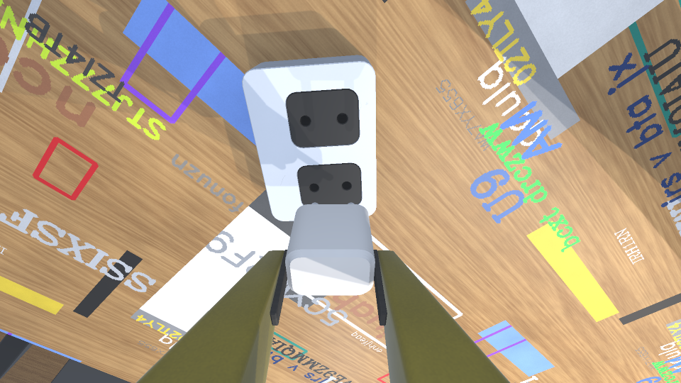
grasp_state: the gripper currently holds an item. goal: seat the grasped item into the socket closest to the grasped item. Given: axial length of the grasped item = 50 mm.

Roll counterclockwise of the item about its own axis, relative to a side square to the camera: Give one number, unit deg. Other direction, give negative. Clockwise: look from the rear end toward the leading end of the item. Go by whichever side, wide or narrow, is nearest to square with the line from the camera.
3

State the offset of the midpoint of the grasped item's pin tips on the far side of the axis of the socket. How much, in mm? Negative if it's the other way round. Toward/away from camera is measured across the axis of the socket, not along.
1.0

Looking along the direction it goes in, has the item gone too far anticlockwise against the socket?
No

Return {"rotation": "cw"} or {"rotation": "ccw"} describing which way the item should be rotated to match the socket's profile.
{"rotation": "ccw"}
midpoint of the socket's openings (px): (330, 186)
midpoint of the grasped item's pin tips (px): (333, 205)
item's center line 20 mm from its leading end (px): (332, 229)
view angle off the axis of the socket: 30°
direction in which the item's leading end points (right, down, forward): [0.00, -0.52, 0.86]
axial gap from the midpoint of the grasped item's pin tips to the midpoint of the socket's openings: 17.7 mm
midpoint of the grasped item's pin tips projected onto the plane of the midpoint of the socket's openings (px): (333, 188)
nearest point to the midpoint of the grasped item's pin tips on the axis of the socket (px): (329, 203)
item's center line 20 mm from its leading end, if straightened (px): (332, 229)
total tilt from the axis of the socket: 0°
